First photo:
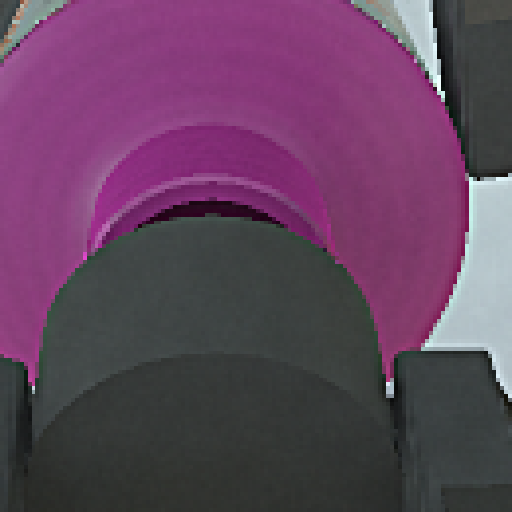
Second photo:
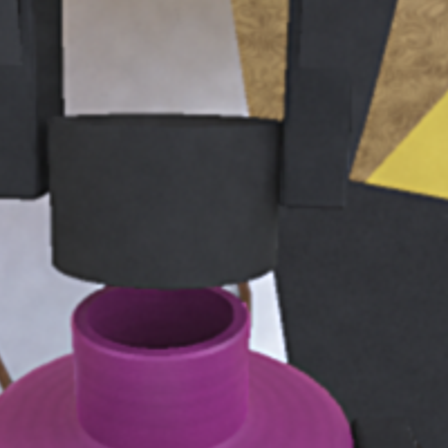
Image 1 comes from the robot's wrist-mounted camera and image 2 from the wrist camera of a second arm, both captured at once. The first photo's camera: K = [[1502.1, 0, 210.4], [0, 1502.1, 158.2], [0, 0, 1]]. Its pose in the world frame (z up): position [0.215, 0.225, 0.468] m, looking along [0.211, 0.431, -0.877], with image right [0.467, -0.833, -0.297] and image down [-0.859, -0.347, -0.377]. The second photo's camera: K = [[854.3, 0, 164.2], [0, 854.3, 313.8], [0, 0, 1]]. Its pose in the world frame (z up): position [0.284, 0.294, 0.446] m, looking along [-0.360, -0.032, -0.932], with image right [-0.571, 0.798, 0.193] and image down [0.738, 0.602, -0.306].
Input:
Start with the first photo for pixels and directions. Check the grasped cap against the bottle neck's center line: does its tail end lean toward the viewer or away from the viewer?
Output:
Away
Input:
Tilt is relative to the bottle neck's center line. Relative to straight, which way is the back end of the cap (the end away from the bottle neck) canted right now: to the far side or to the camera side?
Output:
Far side
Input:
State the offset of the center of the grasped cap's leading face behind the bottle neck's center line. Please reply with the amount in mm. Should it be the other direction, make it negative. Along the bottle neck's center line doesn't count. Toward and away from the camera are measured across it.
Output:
2.7
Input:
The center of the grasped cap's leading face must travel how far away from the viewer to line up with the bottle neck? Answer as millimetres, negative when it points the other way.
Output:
-2.7
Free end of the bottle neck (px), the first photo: x=211, y=300
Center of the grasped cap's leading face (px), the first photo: x=209, y=354
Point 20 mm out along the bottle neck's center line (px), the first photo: x=213, y=389
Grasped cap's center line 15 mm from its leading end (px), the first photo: x=212, y=453
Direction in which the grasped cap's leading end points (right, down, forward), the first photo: [-0.02, -0.51, 0.86]
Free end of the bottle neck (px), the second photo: x=160, y=312
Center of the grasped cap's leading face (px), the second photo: x=163, y=262
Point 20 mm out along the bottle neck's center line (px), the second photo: x=158, y=191
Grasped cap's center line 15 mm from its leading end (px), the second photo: x=164, y=165
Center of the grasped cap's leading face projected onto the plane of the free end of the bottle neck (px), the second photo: x=164, y=305
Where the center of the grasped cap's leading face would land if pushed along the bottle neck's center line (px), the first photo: x=209, y=322
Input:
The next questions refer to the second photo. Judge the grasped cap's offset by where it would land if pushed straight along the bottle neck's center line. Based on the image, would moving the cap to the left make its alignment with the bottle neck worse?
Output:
No
